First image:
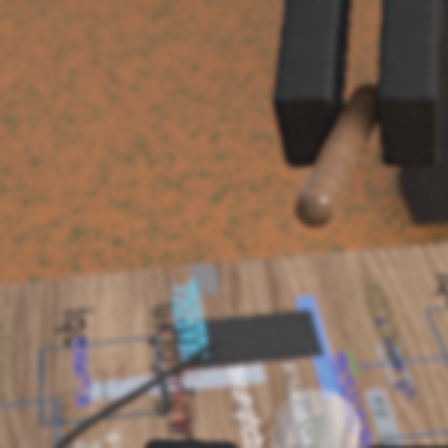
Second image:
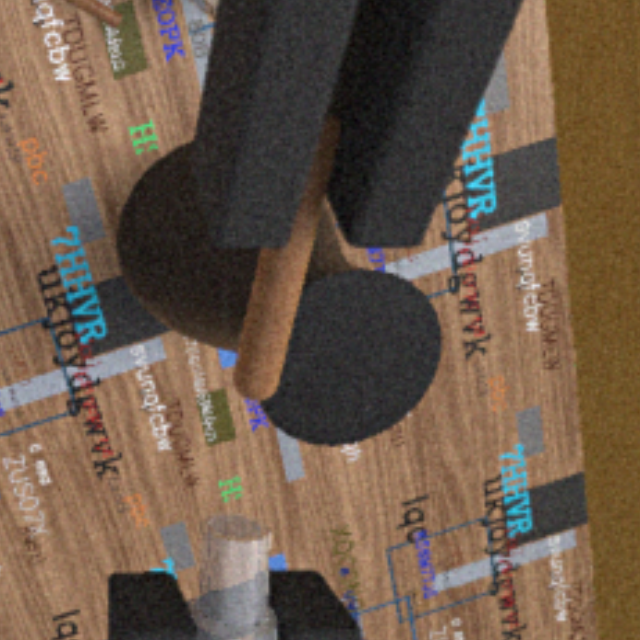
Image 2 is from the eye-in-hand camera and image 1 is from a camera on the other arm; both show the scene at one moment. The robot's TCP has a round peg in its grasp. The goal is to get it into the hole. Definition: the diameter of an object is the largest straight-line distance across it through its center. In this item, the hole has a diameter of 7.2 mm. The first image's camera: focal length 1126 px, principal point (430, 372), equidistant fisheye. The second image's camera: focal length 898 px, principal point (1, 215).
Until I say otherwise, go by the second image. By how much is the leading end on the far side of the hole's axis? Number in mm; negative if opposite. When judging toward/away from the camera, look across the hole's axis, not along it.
-16.0
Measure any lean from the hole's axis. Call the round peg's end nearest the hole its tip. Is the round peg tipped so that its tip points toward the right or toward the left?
Its tip points toward the left.
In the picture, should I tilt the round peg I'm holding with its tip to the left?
No
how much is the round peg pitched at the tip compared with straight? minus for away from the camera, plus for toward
-7°
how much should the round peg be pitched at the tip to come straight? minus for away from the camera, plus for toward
+7°
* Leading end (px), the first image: (309, 218)
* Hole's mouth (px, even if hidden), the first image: (317, 425)
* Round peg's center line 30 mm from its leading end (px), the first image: (359, 116)
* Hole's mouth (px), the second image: (234, 526)
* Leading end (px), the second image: (250, 398)
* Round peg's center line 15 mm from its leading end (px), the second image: (277, 286)
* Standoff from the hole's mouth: 24.3 mm
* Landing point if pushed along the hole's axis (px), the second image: (245, 581)
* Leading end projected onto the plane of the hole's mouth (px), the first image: (283, 303)
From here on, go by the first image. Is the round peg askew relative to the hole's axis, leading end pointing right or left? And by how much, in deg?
Left, 6 degrees
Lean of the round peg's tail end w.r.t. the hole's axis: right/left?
Right
